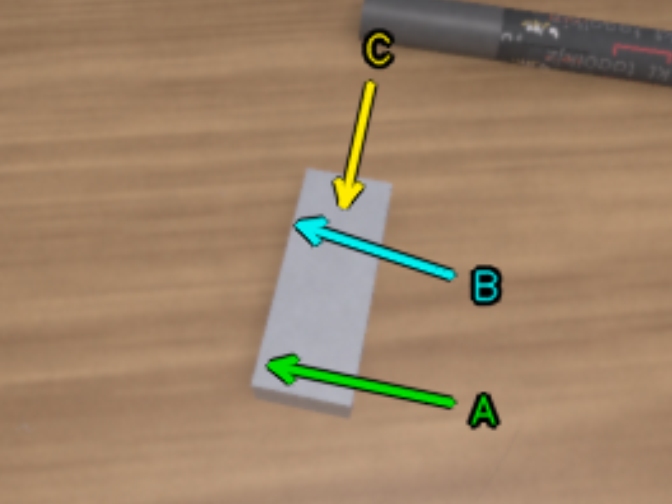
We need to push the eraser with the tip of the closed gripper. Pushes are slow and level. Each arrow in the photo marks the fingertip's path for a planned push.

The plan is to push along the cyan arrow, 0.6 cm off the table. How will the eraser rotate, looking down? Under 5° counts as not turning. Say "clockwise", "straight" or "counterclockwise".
counterclockwise
